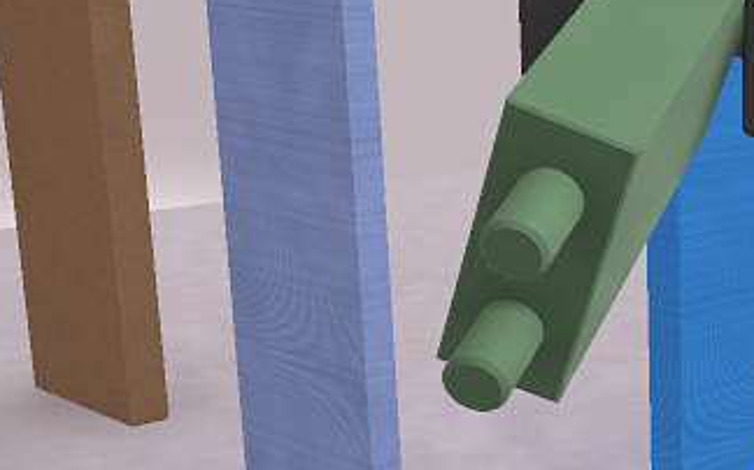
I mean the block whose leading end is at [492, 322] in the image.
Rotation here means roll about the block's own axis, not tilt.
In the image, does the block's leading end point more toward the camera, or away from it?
Toward
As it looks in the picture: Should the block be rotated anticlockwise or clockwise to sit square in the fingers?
Anticlockwise
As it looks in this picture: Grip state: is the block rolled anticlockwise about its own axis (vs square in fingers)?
No
